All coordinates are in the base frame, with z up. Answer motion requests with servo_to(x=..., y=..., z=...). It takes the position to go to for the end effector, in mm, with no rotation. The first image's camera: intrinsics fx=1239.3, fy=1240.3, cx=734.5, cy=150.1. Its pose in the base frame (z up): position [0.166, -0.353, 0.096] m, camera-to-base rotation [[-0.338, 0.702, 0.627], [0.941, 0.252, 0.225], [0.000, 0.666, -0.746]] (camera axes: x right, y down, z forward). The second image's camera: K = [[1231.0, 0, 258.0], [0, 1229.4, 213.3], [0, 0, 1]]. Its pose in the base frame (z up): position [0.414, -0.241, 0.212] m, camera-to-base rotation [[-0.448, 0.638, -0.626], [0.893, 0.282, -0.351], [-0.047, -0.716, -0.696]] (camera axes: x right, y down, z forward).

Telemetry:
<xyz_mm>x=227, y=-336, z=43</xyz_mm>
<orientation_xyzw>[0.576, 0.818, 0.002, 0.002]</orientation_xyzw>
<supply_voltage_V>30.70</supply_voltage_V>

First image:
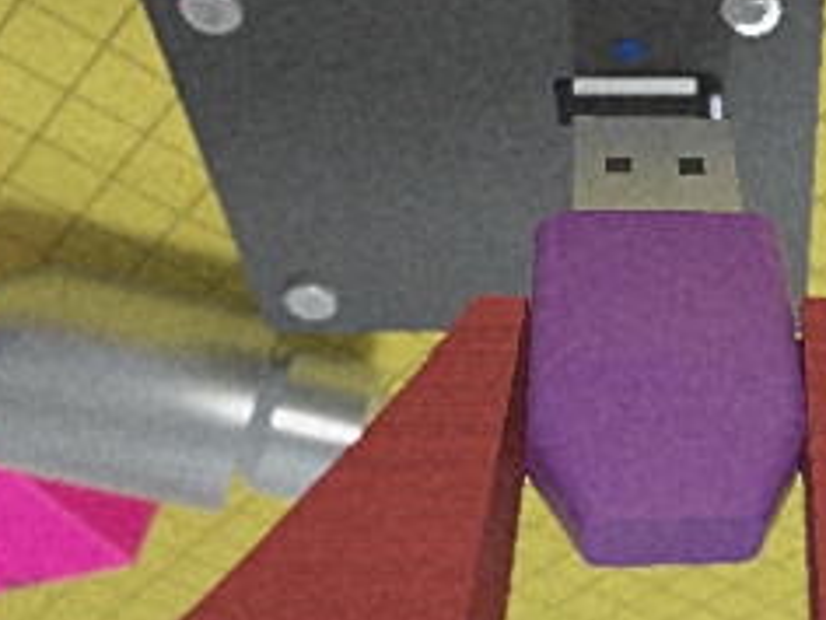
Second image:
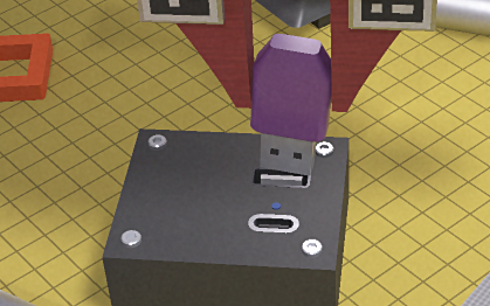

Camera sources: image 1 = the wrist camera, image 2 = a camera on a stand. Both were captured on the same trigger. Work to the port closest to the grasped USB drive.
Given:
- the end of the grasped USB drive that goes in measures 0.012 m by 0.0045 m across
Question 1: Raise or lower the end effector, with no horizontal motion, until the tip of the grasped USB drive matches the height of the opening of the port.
servo_to(x=227, y=-336, z=39)
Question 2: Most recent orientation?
[0.576, 0.818, 0.002, 0.002]
